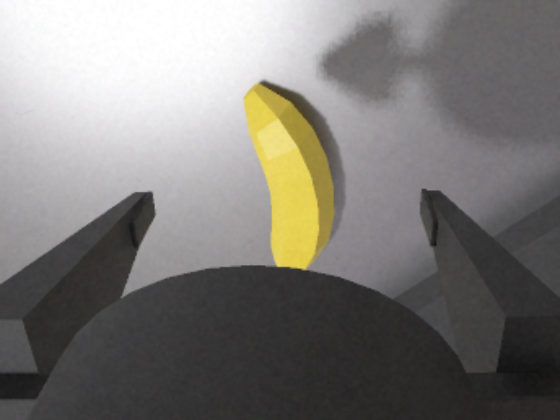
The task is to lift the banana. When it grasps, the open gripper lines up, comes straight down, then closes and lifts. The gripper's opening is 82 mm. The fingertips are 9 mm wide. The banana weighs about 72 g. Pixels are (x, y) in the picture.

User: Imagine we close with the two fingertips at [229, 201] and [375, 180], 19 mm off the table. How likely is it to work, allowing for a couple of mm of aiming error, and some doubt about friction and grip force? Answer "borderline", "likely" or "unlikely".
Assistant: borderline
